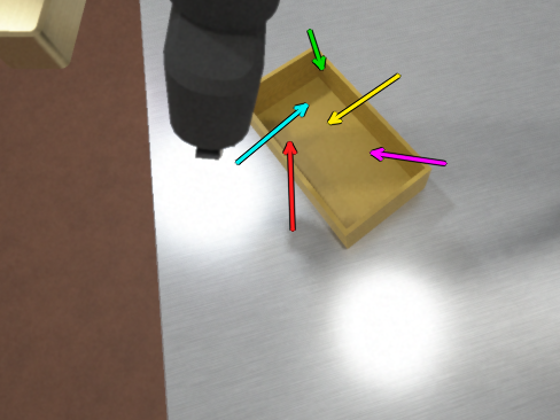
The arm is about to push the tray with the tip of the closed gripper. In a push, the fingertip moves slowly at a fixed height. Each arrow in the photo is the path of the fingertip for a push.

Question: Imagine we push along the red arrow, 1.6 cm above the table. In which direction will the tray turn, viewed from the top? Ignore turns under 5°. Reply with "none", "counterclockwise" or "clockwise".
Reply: clockwise
